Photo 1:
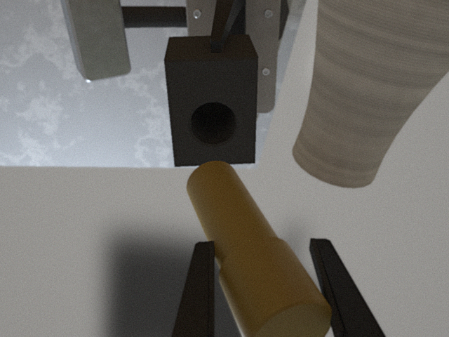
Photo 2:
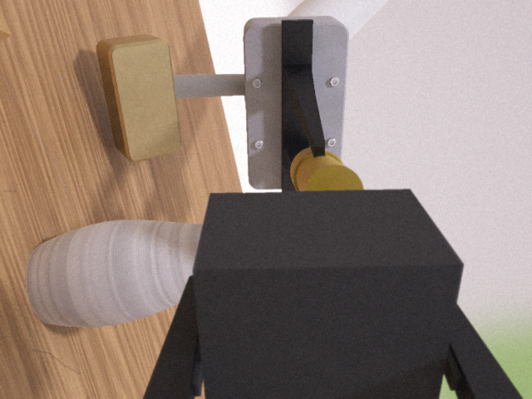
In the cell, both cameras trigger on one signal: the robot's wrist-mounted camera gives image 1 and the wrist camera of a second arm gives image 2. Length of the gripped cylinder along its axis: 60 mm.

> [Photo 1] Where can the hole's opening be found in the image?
(213, 124)
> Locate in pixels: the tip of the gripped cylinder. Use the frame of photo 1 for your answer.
(212, 183)
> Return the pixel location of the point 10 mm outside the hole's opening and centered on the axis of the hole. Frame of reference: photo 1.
(214, 136)
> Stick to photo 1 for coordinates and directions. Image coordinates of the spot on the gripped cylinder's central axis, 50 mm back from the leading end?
(273, 298)
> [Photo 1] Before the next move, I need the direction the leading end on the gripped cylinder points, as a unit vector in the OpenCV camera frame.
[-0.31, -0.52, 0.80]
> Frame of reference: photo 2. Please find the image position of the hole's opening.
(322, 252)
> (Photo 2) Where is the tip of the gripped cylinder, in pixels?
(334, 194)
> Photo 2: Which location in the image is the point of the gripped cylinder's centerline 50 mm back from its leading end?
(316, 174)
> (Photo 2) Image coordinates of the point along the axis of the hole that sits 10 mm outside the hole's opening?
(317, 232)
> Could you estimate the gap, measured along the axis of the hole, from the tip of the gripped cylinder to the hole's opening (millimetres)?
30 mm
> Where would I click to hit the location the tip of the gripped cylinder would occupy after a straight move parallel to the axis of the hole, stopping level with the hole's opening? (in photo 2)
(352, 245)
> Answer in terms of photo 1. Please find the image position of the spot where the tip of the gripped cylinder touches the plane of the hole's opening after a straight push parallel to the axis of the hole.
(209, 140)
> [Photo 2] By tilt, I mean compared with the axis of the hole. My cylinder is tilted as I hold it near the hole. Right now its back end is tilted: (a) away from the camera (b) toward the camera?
a
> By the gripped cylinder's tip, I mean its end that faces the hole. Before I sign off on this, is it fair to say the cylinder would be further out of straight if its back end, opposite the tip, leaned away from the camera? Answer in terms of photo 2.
Yes
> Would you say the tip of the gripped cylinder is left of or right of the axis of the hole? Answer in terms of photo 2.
right
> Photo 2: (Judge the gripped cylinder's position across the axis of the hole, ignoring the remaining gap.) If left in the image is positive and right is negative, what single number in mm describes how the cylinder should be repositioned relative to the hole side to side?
+7 mm
